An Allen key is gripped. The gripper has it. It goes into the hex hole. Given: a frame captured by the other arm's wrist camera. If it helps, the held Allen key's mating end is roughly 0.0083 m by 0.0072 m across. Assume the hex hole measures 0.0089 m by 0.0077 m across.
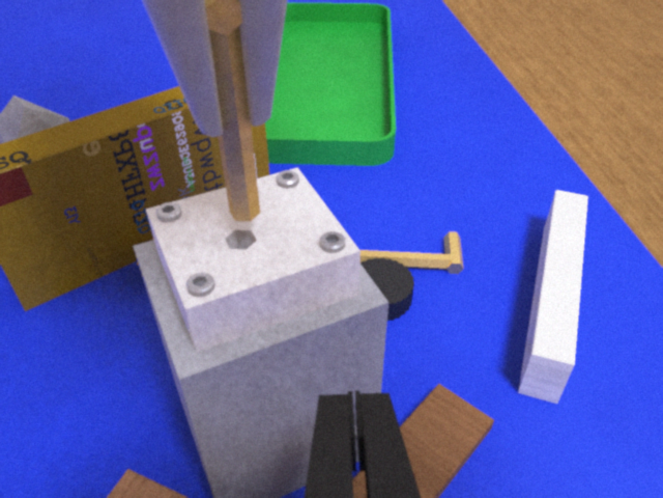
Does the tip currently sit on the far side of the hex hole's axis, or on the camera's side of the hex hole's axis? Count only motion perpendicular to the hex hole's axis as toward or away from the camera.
far side
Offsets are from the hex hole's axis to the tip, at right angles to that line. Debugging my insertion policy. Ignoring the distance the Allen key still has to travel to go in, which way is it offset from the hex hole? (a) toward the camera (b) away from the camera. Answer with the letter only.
b
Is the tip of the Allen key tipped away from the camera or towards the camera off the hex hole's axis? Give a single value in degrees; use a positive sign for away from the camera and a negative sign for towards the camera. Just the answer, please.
0
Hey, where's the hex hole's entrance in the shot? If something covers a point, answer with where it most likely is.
(240, 239)
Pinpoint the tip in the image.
(245, 213)
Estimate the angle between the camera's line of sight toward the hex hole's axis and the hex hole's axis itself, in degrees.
49°
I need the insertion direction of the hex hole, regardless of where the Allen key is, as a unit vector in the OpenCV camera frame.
[0.00, 0.74, 0.68]
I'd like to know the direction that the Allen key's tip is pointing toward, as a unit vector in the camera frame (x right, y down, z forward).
[0.00, 0.74, 0.68]
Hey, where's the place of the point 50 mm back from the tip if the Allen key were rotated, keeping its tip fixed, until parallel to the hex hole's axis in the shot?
(220, 28)
